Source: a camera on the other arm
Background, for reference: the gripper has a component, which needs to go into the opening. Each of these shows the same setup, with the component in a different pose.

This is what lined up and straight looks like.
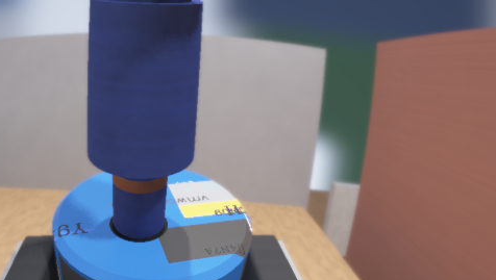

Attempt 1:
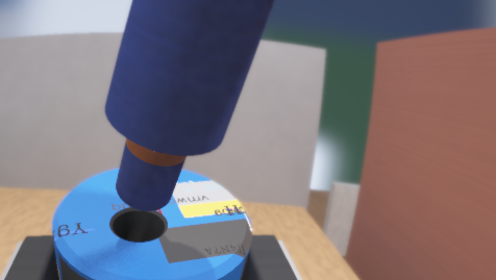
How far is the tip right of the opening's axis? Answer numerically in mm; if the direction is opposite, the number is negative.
1
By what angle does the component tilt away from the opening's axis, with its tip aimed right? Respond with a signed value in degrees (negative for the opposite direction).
-11
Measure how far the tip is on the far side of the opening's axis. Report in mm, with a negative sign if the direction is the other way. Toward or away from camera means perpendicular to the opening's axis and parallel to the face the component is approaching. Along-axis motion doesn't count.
-4
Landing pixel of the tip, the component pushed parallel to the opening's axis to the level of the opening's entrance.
[141, 233]

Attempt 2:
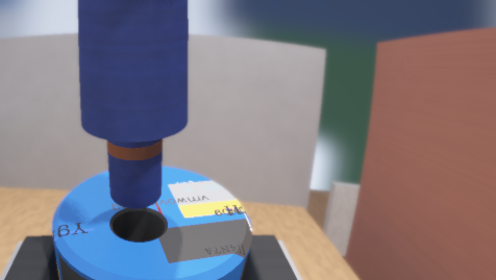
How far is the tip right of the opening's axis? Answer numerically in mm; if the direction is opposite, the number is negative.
-1
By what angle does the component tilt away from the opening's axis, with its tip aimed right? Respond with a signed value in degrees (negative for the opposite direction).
2
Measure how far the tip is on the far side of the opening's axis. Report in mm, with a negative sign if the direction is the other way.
4
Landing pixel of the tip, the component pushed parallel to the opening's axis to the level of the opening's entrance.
[135, 214]

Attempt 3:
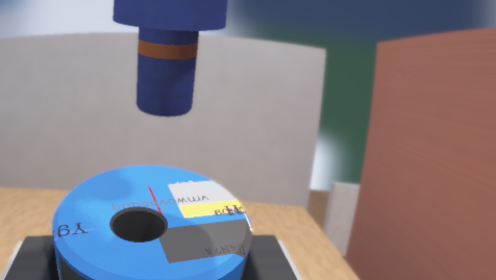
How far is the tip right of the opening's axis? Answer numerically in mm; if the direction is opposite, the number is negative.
5
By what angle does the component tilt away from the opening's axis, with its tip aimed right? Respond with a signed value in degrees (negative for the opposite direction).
0
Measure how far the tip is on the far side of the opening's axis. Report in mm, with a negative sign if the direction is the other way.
8
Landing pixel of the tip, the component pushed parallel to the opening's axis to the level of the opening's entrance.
[157, 206]

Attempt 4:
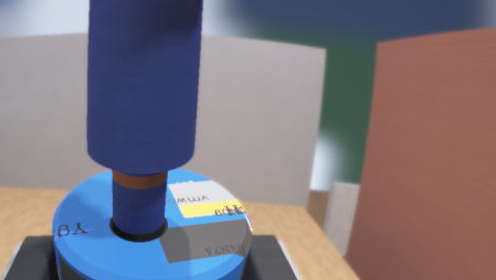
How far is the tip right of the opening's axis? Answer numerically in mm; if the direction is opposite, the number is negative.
0
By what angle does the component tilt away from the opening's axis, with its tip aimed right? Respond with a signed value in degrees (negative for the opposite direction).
0
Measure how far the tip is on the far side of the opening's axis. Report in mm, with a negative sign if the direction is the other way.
0
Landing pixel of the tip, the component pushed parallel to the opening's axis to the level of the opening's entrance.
[138, 223]

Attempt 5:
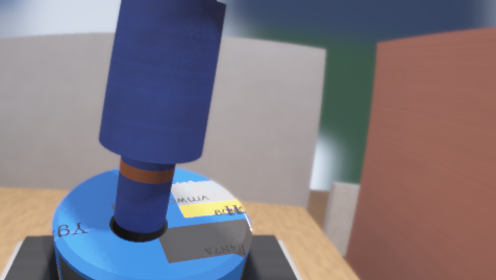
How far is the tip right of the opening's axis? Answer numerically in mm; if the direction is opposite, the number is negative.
0
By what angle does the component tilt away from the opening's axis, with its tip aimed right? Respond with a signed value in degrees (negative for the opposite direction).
-6
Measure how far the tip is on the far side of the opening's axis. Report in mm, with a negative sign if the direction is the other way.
0
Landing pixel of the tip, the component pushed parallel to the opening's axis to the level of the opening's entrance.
[139, 223]

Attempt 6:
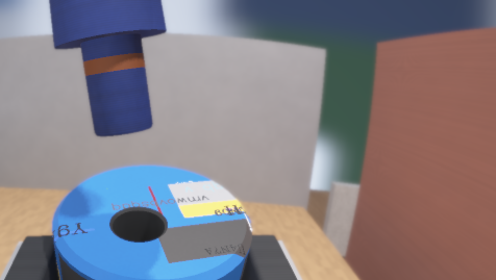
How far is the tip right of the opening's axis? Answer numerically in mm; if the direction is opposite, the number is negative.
-4
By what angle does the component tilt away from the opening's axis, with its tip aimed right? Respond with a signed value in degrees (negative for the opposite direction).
9
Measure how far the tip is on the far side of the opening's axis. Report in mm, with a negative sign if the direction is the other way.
1
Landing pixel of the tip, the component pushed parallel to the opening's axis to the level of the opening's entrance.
[123, 222]

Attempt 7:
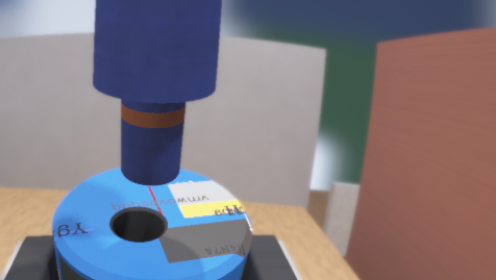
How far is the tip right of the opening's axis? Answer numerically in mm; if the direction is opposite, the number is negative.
2
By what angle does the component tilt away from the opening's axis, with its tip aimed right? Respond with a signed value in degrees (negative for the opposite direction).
0
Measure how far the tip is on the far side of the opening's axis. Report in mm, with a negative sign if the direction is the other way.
-4
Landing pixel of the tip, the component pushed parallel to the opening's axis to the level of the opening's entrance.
[147, 233]
